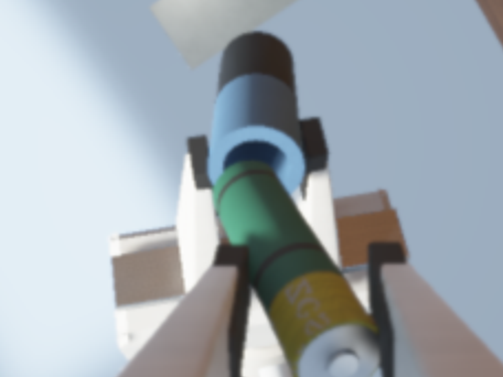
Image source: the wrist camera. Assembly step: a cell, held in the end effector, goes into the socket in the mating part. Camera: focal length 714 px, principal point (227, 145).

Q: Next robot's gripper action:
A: Tilt the cell's rear end 17° to the left and 4° away from the viewer, pivoting on its tip. Move the cell 2 mm to the right and 13 mm away from the viewer. Then push it straight in.
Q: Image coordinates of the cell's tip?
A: (245, 190)
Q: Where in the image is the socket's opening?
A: (256, 168)
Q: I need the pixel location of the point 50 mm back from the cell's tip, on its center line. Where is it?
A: (340, 360)
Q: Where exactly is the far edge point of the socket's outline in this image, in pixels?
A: (255, 196)
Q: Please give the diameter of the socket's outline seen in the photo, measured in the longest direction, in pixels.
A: 67 px
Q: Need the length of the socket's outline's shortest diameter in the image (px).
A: 56 px
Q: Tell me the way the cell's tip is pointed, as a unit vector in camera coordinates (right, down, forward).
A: [-0.25, -0.43, 0.87]
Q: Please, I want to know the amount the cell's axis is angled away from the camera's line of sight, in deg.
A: 34°
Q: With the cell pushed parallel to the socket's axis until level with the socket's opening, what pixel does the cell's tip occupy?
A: (247, 121)
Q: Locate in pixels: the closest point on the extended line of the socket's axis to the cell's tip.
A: (255, 242)
